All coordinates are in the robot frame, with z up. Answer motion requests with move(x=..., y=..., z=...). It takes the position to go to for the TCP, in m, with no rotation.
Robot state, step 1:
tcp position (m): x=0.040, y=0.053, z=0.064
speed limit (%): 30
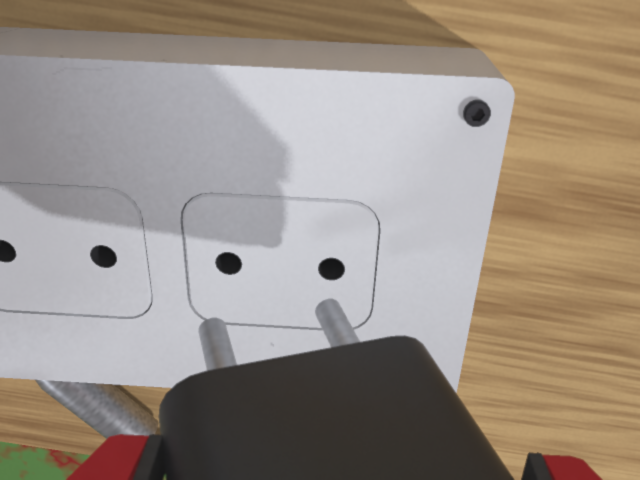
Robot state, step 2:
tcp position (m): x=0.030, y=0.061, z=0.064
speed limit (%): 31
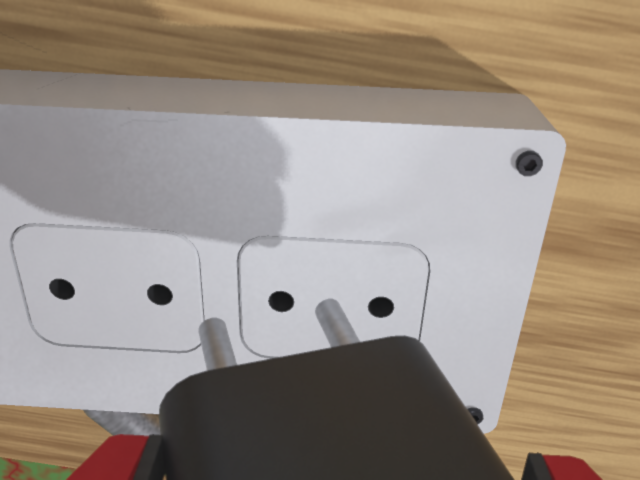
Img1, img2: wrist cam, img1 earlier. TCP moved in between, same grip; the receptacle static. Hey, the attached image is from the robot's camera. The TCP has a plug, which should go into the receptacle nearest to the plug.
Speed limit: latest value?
31%

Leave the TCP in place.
move(x=0.030, y=0.061, z=0.064)
